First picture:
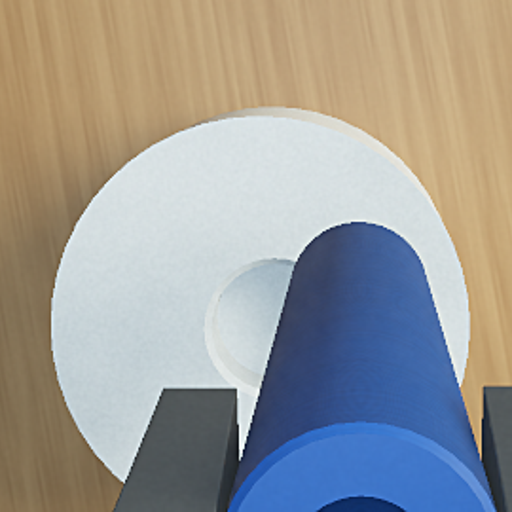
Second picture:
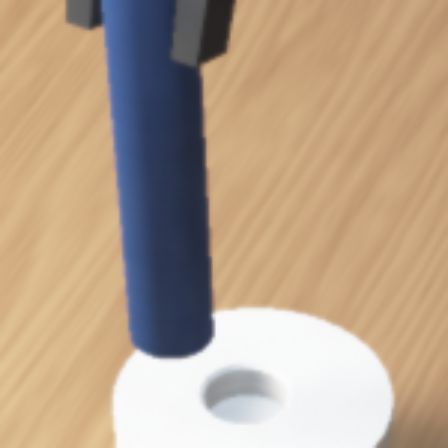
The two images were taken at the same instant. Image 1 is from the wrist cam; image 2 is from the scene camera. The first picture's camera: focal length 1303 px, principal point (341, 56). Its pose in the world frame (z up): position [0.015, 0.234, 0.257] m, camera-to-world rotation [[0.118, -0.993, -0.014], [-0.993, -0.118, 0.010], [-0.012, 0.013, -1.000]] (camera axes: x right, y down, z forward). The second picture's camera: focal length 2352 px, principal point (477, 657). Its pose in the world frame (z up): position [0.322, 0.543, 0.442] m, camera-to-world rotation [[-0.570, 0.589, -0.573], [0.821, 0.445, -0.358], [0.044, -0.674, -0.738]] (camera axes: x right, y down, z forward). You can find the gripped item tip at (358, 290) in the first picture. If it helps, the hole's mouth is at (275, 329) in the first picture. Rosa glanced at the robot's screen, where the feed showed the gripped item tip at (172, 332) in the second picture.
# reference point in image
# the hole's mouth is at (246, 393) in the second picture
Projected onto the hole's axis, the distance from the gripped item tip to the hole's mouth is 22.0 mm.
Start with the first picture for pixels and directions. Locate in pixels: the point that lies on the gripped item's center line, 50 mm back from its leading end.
(359, 372)

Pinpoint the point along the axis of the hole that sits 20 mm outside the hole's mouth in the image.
(267, 357)

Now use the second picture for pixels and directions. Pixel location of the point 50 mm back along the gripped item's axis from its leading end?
(161, 169)

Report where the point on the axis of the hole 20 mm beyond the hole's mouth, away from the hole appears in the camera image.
(243, 333)

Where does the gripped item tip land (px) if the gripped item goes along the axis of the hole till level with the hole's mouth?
(176, 398)

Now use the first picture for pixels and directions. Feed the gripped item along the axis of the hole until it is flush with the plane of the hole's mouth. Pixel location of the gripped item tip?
(358, 266)

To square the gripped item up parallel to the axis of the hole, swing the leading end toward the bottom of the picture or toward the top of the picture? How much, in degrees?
0 degrees

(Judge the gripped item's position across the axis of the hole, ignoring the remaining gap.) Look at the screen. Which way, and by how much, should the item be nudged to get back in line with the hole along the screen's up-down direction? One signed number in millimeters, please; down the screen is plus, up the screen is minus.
+10.9 mm

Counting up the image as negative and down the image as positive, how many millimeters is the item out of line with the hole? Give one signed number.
-10.9 mm

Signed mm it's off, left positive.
-14.5 mm
